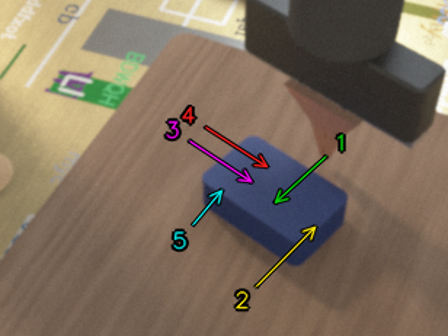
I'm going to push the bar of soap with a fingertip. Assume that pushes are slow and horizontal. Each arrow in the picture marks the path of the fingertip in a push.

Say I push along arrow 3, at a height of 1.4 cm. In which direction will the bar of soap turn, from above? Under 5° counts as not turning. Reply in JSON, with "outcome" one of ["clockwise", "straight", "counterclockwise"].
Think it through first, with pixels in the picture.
The push goes from (189, 141) to (251, 181).
In the picture, it goes mostly right.
The center of mass is at (273, 199).
The push's line passes through the center of mass.
Pushing right, through the center of mass, slides it with almost no turn.
Answer: {"outcome": "straight"}
